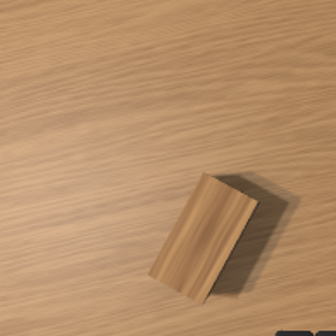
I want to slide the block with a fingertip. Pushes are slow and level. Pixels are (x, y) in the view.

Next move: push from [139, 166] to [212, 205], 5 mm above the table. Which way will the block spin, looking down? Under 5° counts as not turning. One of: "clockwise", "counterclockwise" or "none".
clockwise
